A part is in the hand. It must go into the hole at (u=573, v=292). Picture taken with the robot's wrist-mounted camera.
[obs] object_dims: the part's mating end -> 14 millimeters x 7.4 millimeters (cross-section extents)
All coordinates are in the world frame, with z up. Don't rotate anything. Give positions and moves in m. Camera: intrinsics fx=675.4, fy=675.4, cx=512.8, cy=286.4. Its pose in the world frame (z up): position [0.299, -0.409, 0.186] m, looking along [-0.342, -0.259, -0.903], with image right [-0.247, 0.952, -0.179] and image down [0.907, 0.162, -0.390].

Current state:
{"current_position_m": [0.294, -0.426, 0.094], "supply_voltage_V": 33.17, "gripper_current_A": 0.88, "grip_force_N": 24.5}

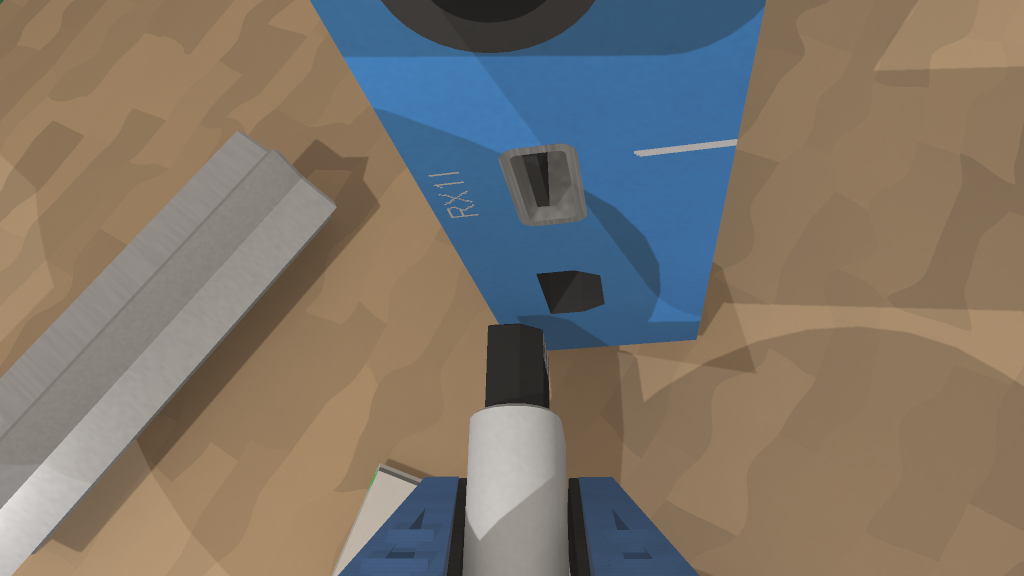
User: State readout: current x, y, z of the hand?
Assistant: [0.294, -0.426, 0.094]
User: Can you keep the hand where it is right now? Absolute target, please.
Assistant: [0.294, -0.426, 0.094]
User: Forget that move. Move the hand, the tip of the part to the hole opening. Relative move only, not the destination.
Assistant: [-0.007, 0.007, 0.007]
